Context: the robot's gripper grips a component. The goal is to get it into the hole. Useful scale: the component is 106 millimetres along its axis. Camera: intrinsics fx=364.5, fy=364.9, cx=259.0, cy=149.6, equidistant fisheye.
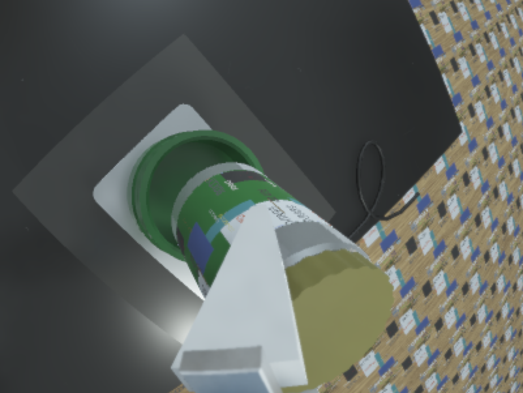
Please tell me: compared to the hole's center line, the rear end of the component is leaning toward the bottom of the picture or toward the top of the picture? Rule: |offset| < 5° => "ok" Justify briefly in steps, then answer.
Leading end at (224, 213)
50 mm back along its center line: (261, 259)
If it were straight, that would be at (265, 224)
The difference has a component of 35.2 px toward the bottom of the picture
At about 2.19 px/mm, that's 35.2 / 2.19 = 16.1 mm
Its rear end leans asin(16.1 / 50) = 19° that way, so its leading end points toward the top of the picture
So: Down
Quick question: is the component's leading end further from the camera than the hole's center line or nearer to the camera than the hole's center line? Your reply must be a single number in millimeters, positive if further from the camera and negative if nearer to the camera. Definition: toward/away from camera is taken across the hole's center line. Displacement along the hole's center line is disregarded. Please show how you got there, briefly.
Leading end at (224, 213), hole at (207, 197)
Gap along the axis ≈ 17.5 mm
Pushed straight in, it lands at (214, 211)
Its miss has a component of 9.4 px further from the camera
Scale that way ≈ 1.54 px/mm
Offset = 9.4 / 1.54 = 6.1 mm
So: 6.1
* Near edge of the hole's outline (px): (151, 183)
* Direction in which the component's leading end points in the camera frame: [-0.42, -0.27, 0.87]
